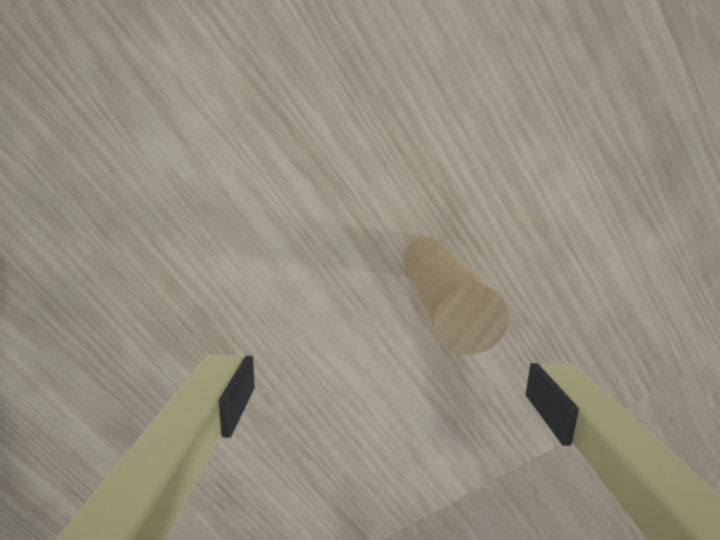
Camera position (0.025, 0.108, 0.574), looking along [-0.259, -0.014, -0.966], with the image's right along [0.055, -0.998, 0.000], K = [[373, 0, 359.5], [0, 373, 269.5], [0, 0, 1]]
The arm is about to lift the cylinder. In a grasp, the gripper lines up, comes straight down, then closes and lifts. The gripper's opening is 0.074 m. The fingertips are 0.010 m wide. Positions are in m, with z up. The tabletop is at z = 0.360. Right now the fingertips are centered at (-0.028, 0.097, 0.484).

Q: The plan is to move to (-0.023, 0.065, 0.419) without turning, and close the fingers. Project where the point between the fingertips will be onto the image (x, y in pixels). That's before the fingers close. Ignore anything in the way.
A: (453, 289)

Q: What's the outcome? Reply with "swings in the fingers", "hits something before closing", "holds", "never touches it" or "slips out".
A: holds
